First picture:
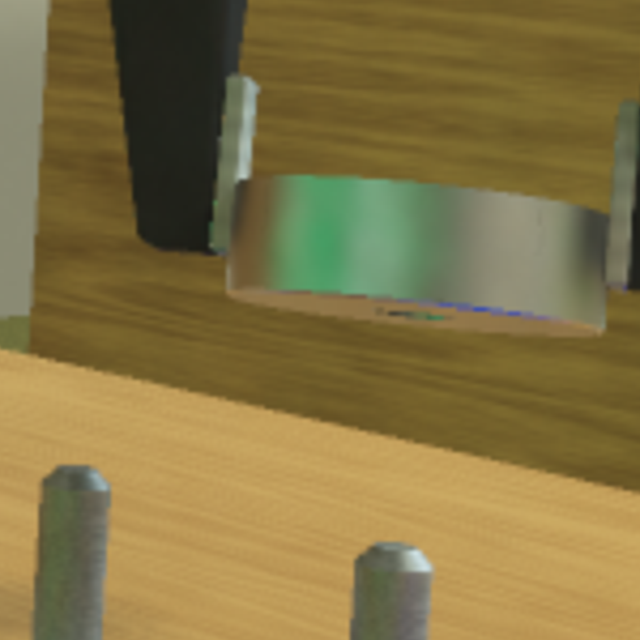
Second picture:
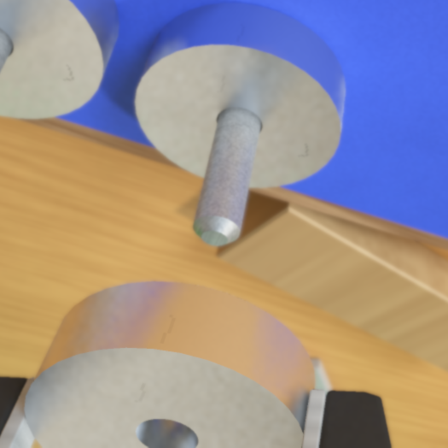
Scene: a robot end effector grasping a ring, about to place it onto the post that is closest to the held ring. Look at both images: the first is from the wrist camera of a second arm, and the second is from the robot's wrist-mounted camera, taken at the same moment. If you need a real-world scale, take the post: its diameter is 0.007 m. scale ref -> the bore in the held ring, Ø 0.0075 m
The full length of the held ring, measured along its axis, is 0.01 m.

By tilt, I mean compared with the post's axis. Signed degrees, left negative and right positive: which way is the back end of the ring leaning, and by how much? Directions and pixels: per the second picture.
-4°
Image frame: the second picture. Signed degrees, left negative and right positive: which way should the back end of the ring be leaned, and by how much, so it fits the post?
+4°
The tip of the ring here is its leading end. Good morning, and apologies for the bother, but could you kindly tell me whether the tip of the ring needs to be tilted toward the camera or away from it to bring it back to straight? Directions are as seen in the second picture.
Toward
